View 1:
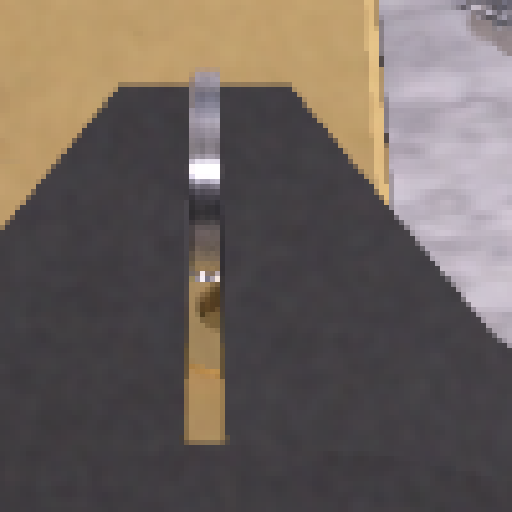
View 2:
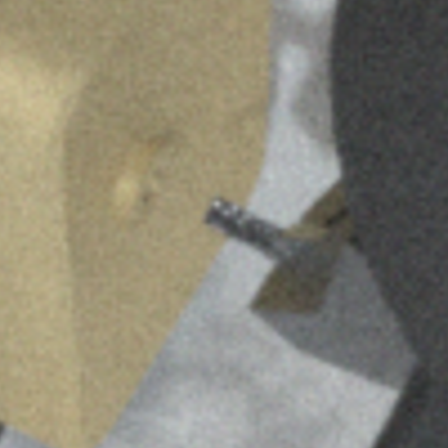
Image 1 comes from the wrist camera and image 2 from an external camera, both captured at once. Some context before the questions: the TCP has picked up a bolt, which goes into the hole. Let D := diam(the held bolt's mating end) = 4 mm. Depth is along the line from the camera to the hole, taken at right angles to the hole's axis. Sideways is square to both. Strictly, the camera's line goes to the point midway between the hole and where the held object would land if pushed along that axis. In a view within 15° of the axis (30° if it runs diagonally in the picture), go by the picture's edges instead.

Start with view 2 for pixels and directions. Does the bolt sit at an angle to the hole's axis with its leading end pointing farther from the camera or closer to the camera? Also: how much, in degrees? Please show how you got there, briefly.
If it were straight, the bolt would be seen about 76° from end-on
It's seen about 80° from end-on
Its tail end leans 80 - 76 = 4° farther from the camera, so its leading end points closer to the camera
Answer: 4° closer
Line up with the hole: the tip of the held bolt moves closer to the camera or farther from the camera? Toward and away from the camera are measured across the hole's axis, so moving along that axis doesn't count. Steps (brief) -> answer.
View 2: leading end at [209, 208], hole at [151, 188]
View 1: leading end at [204, 260], hole at [221, 305]
Let g be the gap along the axis, d the offset away from view 2's camera, and s the offset downward in view 2
s ≈ -0.7 mm
In view 2 it looks 7.2 mm out along the axis: 0.96 g + 0.27 d = 7.2
In view 1 it looks 3.5 mm out along the axis: 0.32 g + 0.83 d + 0.45 s = 3.5
Solving: g = 7.0 mm, d = 1.9 mm
Answer: Closer
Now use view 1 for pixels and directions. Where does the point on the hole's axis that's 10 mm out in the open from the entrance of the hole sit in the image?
[222, 265]
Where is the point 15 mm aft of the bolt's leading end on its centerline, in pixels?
[204, 178]
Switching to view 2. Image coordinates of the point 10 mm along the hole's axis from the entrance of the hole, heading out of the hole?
[226, 223]
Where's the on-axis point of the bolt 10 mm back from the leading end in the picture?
[284, 247]
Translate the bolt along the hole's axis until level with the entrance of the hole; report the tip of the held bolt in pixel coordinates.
[158, 184]
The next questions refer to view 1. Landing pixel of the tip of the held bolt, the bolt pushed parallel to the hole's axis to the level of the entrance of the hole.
[204, 288]
